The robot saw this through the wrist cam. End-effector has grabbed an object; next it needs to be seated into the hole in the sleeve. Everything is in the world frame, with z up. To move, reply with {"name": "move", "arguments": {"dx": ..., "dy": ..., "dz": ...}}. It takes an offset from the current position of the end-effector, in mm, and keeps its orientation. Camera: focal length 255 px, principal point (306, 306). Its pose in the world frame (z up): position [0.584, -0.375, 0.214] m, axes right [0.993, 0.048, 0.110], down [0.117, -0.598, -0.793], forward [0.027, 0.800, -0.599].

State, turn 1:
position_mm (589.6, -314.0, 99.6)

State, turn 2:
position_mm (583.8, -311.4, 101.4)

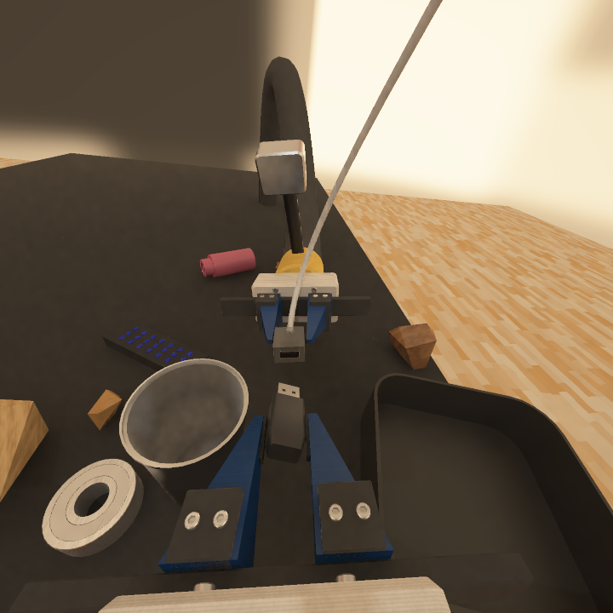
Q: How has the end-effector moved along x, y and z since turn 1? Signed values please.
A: (-5.8, 2.6, 1.8)
